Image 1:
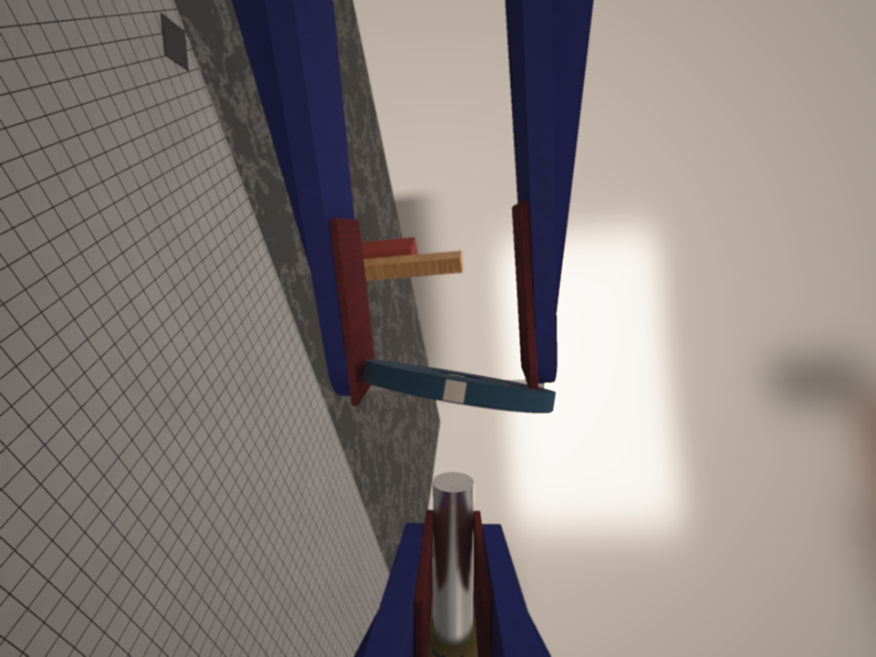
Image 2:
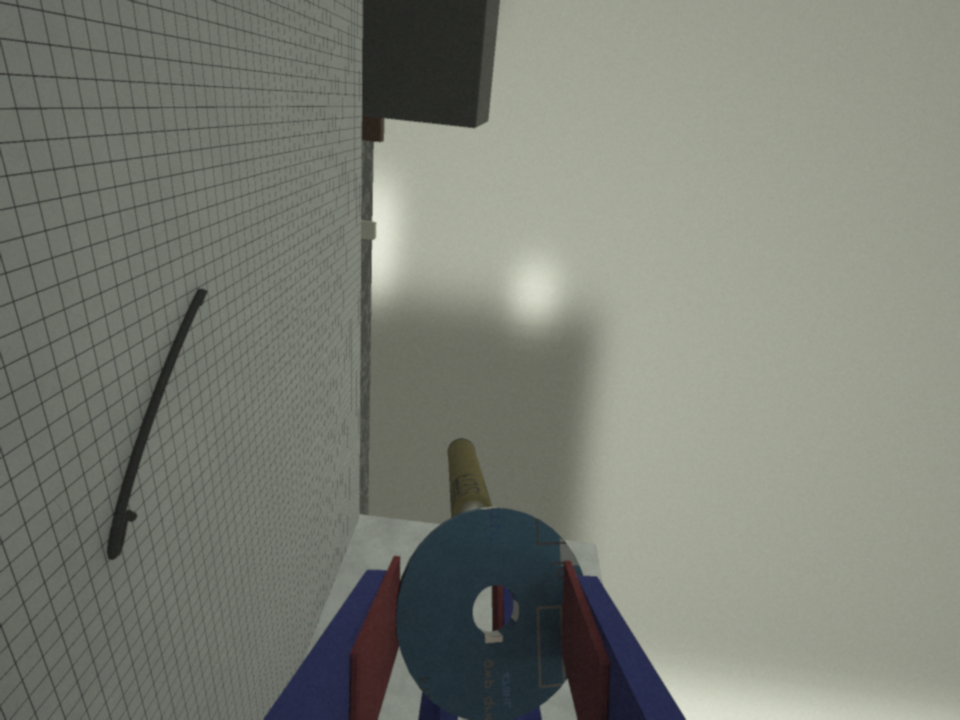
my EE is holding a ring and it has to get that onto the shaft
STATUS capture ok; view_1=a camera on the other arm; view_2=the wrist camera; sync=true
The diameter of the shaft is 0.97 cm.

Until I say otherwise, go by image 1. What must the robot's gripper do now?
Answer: Swing the ring's back end 9° left and 14° towards the camera, pivoting on its leading end. Move the ring 1 mm left and 1 mm away from the camera. Then push it straight on.
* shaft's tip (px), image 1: (453, 481)
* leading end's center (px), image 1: (456, 394)
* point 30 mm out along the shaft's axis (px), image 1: (453, 357)
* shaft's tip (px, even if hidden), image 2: (480, 562)
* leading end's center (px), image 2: (491, 606)
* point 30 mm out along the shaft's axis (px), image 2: (491, 619)
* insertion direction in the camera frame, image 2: [-0.07, -0.03, 1.00]
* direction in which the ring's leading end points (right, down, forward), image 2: [-0.22, 0.21, 0.95]
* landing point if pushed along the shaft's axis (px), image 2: (483, 566)
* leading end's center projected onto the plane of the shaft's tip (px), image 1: (456, 484)
